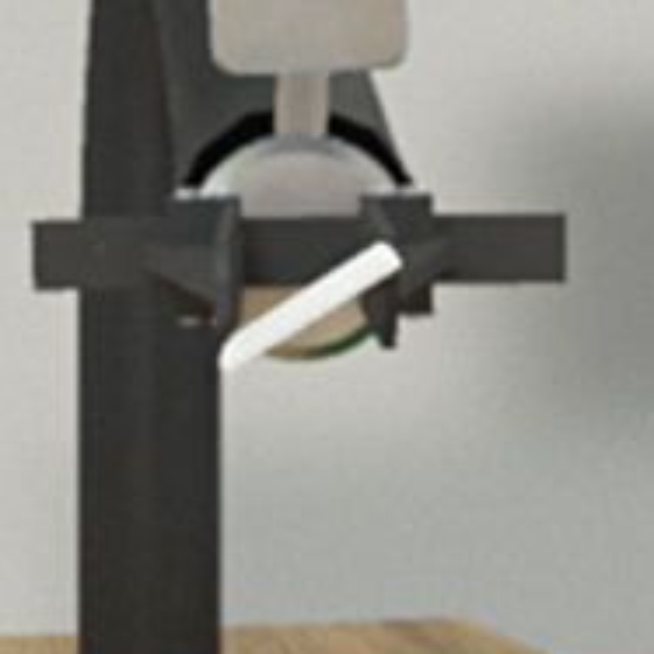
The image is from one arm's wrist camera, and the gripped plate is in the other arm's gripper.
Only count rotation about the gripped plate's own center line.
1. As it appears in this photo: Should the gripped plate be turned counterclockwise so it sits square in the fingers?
No
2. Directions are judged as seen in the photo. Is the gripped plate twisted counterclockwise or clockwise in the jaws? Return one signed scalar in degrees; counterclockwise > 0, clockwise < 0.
31
